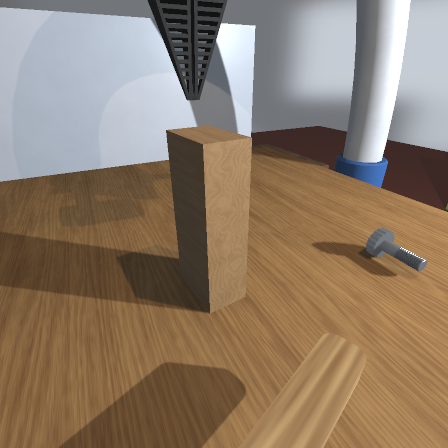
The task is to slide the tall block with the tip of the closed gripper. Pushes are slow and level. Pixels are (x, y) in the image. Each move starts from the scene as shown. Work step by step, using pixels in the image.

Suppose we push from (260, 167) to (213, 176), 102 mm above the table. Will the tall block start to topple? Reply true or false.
Center of mass: (209, 220)
The push is 102 mm up, and the edge of the base is 19 mm past the center of mass.
Tipping takes table friction over about 0.2, and most tables have more.
Answer: true

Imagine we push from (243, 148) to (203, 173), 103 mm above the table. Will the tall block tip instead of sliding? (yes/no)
Center of mass: (209, 220)
The push is 103 mm up, and the edge of the base is 20 mm past the center of mass.
Tipping takes table friction over about 0.2, and most tables have more.
Answer: yes
